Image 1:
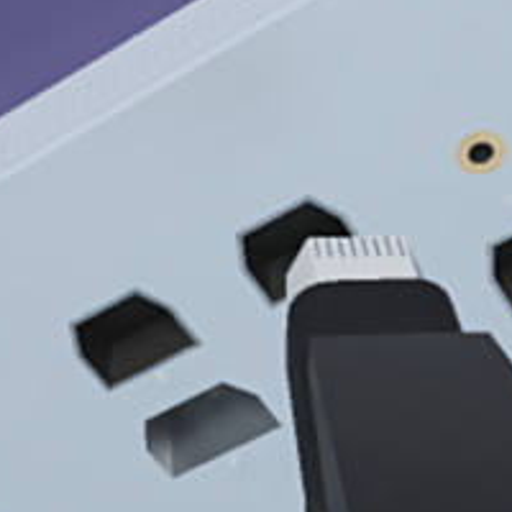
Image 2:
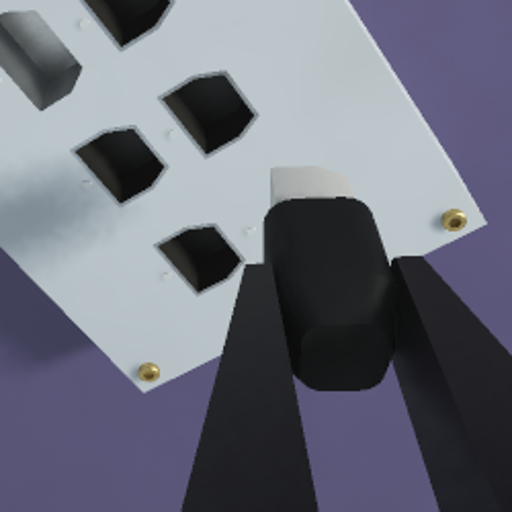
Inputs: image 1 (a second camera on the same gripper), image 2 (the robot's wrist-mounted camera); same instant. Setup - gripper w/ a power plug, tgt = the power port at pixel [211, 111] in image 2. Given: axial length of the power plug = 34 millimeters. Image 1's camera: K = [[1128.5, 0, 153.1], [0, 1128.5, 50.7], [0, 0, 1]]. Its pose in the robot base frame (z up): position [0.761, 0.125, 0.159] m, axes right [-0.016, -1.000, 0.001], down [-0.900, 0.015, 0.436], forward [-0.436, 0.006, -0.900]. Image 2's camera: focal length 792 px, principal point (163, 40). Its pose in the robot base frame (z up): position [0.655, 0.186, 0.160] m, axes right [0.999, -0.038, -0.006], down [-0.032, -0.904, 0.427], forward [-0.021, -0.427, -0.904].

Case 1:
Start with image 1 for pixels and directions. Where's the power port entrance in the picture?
(297, 249)

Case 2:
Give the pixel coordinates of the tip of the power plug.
(353, 280)

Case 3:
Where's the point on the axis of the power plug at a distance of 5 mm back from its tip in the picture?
(360, 307)

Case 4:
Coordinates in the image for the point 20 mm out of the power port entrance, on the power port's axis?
(314, 339)

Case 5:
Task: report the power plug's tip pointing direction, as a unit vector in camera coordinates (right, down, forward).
[0.00, -0.45, 0.89]

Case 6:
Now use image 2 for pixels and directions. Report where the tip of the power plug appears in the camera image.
(308, 204)

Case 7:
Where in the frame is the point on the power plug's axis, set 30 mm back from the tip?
(338, 337)

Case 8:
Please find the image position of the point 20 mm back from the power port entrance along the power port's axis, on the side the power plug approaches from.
(217, 168)

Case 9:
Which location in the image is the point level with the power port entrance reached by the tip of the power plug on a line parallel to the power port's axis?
(286, 121)

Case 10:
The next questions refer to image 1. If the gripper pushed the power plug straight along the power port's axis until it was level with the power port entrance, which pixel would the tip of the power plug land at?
(322, 161)

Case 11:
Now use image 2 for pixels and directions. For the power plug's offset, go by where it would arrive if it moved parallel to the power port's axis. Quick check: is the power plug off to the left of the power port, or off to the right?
It's off to the right.

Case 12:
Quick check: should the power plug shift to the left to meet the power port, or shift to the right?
It should shift to the left.

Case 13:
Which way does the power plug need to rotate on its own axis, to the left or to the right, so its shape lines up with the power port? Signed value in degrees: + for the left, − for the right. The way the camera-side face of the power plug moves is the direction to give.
31

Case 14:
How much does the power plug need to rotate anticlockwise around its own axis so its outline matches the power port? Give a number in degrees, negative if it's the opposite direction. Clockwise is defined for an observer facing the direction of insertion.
31

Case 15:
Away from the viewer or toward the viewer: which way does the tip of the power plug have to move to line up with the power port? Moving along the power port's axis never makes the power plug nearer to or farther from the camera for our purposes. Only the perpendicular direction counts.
toward

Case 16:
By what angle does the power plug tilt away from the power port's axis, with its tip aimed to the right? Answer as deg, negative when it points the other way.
1

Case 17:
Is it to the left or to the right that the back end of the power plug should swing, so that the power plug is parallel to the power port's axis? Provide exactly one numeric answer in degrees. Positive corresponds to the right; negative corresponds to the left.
1

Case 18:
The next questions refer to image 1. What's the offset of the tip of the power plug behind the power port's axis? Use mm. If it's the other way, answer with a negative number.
-14.1
